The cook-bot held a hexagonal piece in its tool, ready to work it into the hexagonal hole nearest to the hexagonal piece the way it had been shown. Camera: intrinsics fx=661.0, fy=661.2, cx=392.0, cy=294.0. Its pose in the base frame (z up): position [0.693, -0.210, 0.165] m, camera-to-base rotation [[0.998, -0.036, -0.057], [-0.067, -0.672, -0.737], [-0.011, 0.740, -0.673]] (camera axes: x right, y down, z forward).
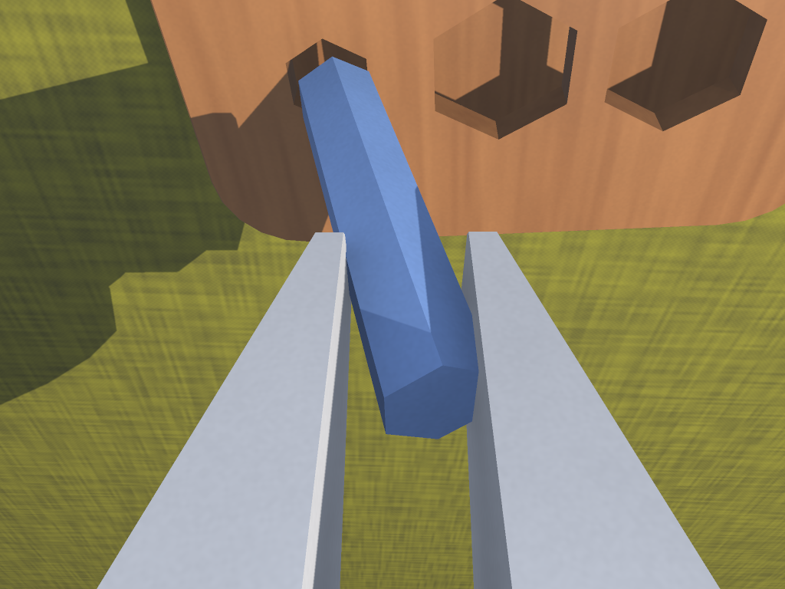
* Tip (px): (335, 94)
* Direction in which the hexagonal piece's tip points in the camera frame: [-0.23, -0.71, 0.67]
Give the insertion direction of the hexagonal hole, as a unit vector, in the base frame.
[0.00, 0.00, -1.00]
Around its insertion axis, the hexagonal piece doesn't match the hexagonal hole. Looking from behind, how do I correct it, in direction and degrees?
Counter-clockwise by 3°
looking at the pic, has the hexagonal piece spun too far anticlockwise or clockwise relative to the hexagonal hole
clockwise
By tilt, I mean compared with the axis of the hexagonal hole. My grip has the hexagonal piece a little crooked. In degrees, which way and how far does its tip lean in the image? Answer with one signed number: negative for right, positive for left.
13°
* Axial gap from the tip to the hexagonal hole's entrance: 4.7 mm
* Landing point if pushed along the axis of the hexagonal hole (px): (337, 81)
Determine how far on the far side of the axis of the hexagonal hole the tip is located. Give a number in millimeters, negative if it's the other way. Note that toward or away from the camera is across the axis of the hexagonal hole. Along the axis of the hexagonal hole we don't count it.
-0.5
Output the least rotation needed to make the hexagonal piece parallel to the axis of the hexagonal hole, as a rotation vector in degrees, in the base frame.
[0, -14, 0]
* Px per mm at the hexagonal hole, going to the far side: 4.7
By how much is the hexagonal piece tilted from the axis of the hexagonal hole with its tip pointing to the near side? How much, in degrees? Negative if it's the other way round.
-4
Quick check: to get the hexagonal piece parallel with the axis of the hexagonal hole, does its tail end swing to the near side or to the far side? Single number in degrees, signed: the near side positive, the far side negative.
-4
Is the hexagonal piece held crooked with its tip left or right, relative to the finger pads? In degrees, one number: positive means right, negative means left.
-14
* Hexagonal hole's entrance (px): (328, 82)
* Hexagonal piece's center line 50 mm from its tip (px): (397, 278)
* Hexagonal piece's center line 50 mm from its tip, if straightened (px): (310, 290)
